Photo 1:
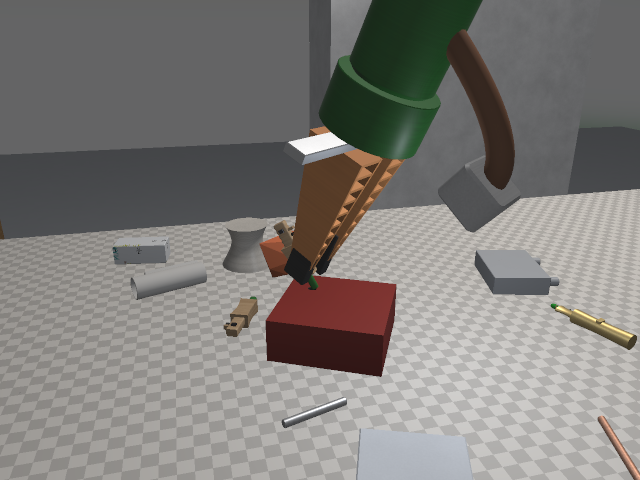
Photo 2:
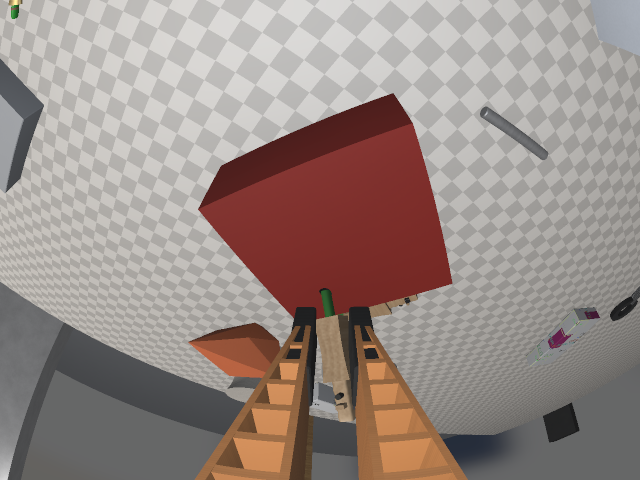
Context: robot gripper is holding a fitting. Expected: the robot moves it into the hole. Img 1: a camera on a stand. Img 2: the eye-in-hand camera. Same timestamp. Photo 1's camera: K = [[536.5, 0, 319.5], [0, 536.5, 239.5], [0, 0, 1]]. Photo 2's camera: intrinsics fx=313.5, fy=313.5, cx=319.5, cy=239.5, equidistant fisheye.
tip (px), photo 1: [315, 287]
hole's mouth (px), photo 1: [312, 288]
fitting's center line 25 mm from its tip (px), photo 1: [298, 257]
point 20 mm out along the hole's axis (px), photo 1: [312, 262]
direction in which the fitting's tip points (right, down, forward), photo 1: [0.47, 0.86, 0.19]
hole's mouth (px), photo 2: [325, 292]
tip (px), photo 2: [325, 291]
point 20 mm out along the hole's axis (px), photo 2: [325, 334]
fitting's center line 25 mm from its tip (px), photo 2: [336, 352]
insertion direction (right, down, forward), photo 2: [0.02, -0.68, 0.73]
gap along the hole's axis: 1 mm
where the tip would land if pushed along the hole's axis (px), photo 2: [325, 288]
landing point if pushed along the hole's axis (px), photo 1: [315, 289]
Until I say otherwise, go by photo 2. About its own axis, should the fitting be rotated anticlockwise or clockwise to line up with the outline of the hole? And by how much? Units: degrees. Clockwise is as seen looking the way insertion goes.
Can't tell exactly from this view: probably between 16° clockwise and 15° anticlockwise. I'd look again from closer, or from another side.
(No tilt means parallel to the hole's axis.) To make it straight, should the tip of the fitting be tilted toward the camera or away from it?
The tip should be tilted 28° away from the camera.
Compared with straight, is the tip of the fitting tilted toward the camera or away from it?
The tip is tilted 28° toward the camera.
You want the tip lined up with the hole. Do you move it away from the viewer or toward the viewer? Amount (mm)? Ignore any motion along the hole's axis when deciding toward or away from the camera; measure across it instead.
3 mm away
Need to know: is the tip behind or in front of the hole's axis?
in front
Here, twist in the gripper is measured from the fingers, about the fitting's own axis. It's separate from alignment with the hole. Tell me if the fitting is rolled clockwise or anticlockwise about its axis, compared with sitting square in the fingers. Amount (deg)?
Can't tell exactly from this view: somewhere between 2° clockwise and 29° anticlockwise. I'd look again from closer, or from another side.
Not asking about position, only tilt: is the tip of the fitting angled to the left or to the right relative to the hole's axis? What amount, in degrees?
11° left
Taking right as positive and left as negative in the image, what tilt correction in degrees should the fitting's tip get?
11°
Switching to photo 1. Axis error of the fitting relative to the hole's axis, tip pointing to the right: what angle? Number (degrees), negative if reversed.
+28
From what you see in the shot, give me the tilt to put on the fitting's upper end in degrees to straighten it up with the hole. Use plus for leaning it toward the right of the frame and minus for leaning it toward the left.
28°
